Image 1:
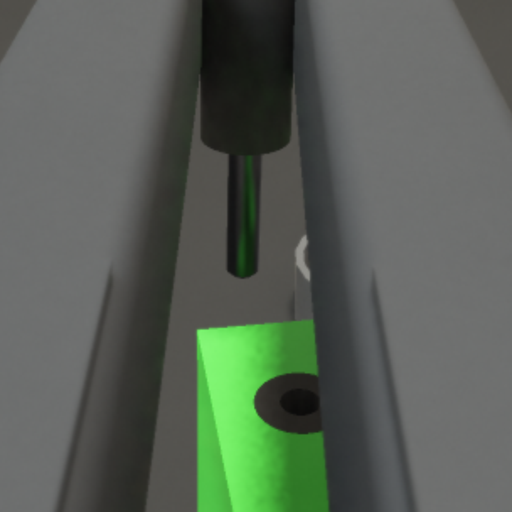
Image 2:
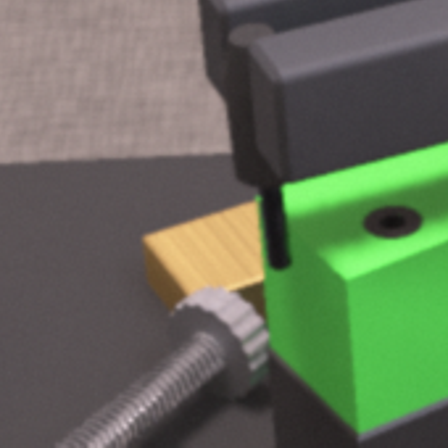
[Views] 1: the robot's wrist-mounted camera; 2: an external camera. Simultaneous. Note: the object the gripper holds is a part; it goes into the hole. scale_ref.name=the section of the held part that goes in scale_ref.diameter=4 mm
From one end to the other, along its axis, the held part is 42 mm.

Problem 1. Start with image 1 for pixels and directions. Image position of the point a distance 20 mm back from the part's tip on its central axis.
(245, 120)
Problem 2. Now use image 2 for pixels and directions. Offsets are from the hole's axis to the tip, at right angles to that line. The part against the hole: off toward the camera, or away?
toward the camera
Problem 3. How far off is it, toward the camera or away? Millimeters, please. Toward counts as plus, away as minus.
+13.0 mm
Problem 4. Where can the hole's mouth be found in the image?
(393, 222)
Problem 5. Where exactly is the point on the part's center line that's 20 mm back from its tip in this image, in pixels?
(266, 157)
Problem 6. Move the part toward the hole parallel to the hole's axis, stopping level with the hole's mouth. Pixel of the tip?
(281, 277)
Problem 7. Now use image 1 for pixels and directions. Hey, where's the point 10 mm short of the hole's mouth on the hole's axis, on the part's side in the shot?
(302, 320)
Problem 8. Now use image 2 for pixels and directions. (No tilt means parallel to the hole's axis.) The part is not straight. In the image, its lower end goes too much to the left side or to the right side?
right
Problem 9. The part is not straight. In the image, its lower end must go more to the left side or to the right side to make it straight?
left
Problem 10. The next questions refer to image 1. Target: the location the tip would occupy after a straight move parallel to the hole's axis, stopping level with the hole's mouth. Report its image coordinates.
(242, 287)
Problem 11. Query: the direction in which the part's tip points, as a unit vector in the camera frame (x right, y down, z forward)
[-0.03, 0.95, 0.31]
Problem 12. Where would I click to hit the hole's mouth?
(300, 402)
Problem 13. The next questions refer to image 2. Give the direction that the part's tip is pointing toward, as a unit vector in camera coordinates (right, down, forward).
[0.13, 0.90, 0.41]
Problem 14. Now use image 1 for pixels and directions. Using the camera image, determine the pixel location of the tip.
(242, 272)
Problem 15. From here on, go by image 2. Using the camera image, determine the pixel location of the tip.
(280, 266)
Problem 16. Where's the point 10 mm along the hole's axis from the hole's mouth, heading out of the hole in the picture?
(389, 169)
